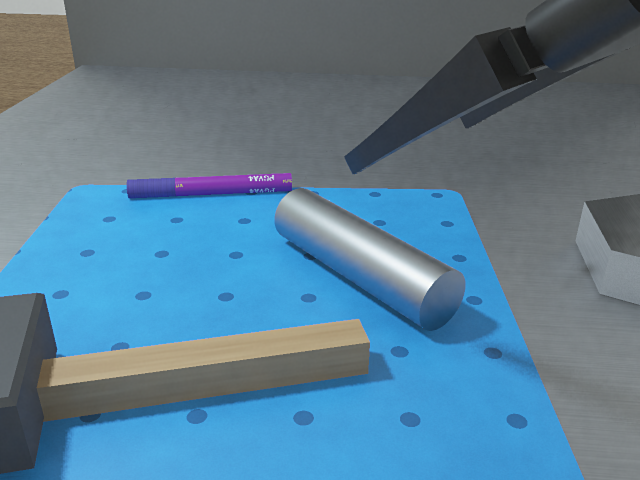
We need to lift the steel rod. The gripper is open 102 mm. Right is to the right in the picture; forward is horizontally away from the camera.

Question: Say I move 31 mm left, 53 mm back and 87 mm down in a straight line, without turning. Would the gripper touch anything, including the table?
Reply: Yes
